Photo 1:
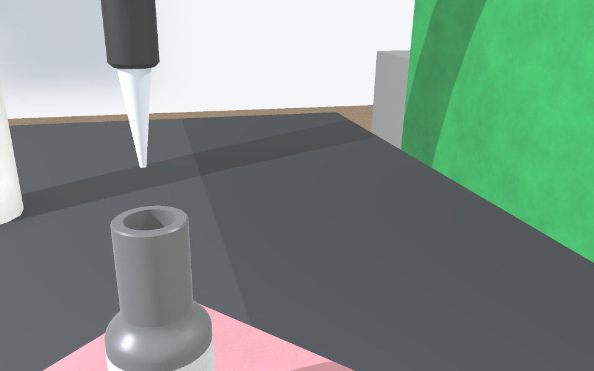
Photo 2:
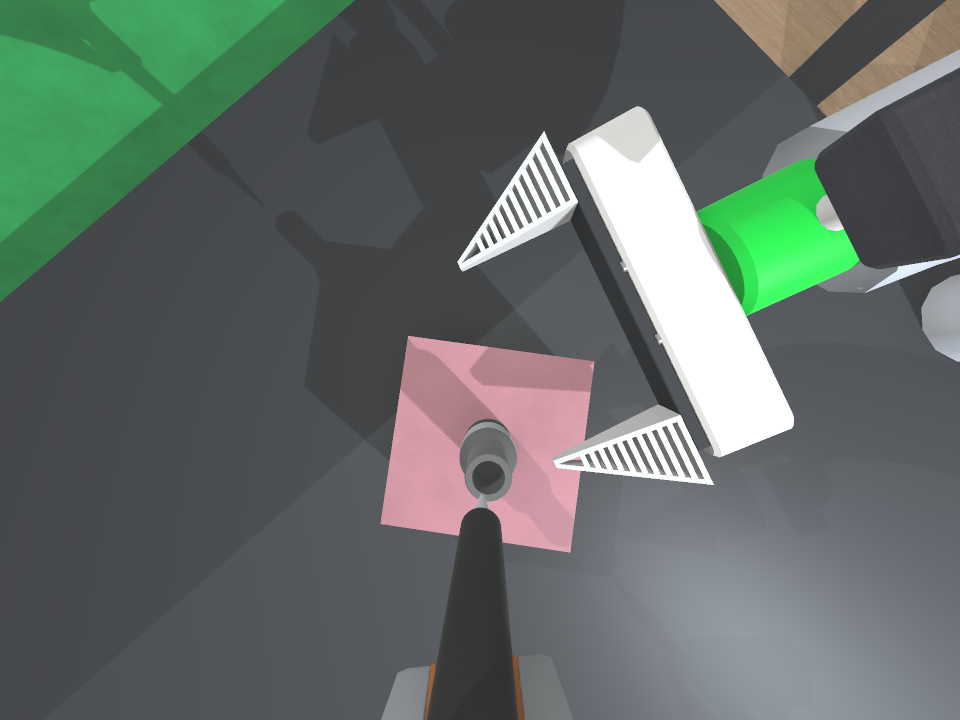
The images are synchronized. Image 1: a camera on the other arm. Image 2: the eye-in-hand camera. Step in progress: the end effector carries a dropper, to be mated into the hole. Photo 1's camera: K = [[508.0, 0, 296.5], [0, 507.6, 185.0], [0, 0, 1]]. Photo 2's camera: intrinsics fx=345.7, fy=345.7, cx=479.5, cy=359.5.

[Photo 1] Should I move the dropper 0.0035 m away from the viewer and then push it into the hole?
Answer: Not yet. That move goes the wrong way. Move the dropper 0.0035 m toward the viewer. Then guide it straight in.
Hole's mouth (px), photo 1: (149, 219)
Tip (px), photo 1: (143, 166)
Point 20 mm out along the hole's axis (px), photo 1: (143, 141)
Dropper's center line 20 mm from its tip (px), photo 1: (135, 84)
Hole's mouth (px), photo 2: (488, 477)
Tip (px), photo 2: (482, 496)
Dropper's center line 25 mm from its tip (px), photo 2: (480, 528)
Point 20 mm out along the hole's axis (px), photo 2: (488, 495)
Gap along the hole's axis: 0.0126 m
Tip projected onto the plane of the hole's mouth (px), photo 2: (482, 484)
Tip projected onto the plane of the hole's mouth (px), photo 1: (147, 214)
